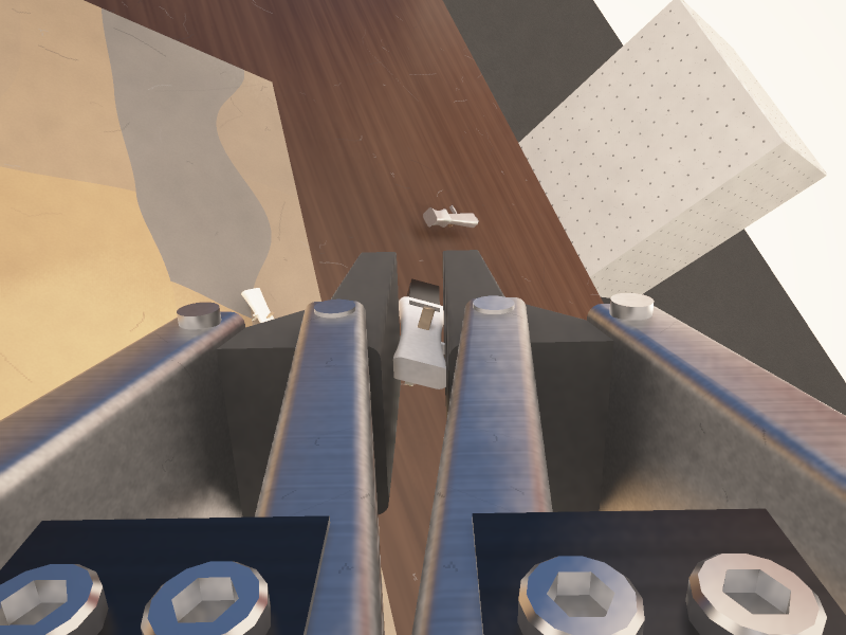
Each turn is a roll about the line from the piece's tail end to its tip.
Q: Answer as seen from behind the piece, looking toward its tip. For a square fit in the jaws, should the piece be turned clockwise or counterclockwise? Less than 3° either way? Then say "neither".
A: Counterclockwise
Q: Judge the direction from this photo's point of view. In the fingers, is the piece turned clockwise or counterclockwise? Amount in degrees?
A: Clockwise, 17°
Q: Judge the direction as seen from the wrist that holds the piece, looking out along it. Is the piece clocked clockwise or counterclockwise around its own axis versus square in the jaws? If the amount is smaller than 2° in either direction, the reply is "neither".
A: Clockwise
